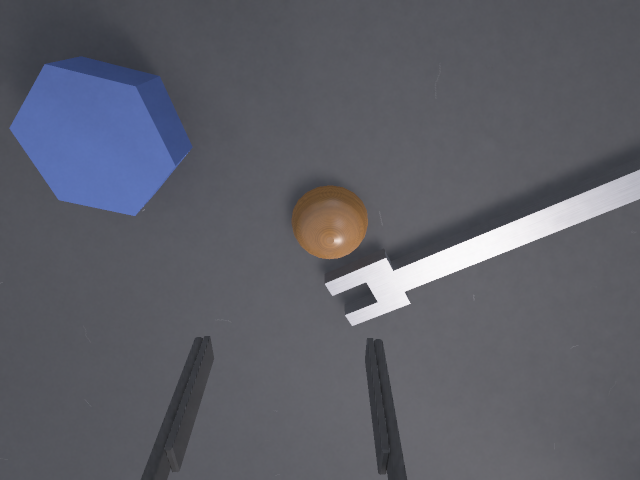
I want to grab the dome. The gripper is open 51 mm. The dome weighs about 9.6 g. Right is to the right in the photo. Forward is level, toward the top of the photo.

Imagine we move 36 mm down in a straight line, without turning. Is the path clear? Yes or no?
Yes
